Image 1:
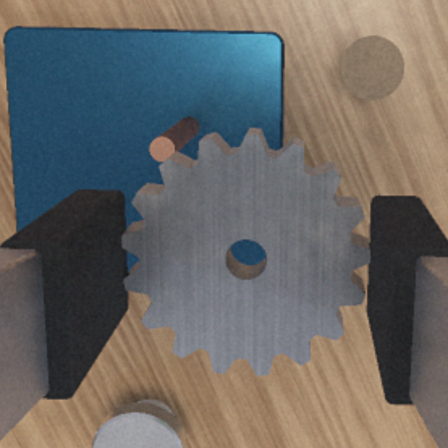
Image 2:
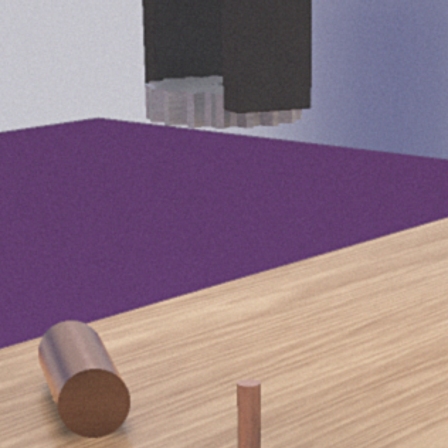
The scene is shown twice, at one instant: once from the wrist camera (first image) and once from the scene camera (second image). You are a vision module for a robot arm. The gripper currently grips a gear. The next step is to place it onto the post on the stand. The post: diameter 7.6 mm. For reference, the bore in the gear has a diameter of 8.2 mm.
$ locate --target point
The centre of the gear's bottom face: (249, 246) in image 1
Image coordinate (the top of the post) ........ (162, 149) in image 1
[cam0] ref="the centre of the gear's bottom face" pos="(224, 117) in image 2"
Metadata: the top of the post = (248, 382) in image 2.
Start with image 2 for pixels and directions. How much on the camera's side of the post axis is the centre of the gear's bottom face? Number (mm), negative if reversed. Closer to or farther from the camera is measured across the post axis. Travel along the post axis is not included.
-31.8
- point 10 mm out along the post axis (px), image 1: (156, 154)
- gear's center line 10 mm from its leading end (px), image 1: (246, 259)
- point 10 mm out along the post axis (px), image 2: (248, 352)
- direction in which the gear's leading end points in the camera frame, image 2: [-0.01, 0.92, 0.38]
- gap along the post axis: 77.6 mm
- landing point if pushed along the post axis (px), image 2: (228, 354)
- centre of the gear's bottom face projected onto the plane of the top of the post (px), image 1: (267, 178)

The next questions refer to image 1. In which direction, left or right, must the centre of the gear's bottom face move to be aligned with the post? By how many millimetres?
left, 31.2 mm

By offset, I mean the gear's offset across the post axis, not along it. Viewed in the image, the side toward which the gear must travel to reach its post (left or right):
Left
